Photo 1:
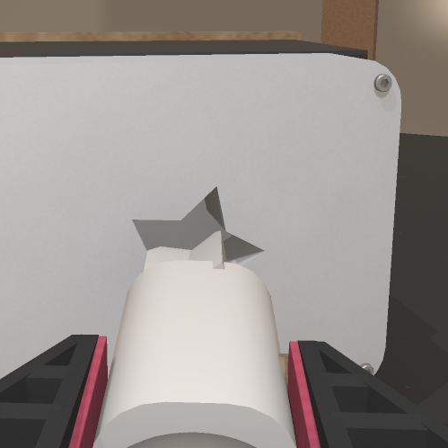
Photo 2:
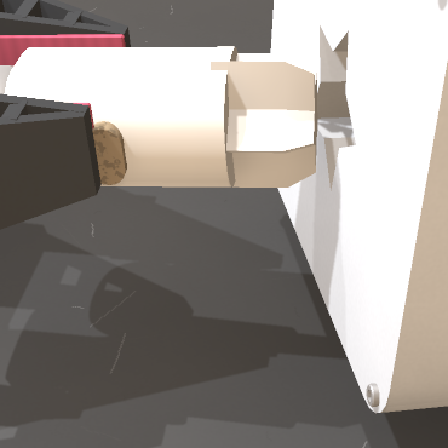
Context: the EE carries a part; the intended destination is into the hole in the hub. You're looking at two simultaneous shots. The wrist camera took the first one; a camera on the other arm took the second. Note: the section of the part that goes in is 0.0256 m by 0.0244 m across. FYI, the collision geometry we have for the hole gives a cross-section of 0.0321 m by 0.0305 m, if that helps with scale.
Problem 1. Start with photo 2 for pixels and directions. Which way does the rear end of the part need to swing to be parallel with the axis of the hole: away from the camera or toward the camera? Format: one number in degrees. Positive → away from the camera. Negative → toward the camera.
-16.9
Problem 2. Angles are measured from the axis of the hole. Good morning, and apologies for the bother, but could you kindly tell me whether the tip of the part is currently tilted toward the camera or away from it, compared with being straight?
Toward
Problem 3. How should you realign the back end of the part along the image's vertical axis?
Tilt it down
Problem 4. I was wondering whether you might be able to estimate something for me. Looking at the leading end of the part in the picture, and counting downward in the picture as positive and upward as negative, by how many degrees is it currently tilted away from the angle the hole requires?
+1.7°
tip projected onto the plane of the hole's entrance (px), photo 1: (195, 267)
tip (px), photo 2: (315, 116)
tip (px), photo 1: (199, 273)
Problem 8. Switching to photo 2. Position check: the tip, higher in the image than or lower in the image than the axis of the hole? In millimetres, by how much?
lower, 2.5 mm
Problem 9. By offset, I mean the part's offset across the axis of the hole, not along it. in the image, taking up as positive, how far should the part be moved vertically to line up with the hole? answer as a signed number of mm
+2.5 mm
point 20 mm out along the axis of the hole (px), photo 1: (219, 296)
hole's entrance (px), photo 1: (193, 257)
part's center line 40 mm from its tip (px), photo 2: (105, 116)
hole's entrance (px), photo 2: (332, 102)
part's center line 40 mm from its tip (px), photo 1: (196, 398)
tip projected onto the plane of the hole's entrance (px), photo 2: (331, 116)
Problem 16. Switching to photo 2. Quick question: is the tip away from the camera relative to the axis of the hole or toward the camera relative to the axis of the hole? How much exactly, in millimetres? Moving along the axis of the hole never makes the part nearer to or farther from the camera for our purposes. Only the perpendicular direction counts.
away, 0.5 mm
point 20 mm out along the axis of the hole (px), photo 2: (226, 105)
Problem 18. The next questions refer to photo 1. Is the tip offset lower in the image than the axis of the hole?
yes
